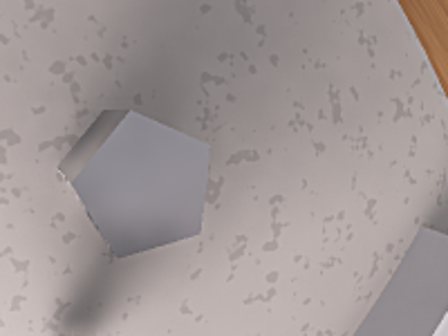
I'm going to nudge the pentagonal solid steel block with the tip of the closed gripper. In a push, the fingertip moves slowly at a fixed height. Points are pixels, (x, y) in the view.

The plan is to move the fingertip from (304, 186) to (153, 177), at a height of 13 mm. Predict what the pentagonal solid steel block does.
It slides along with almost no turn.
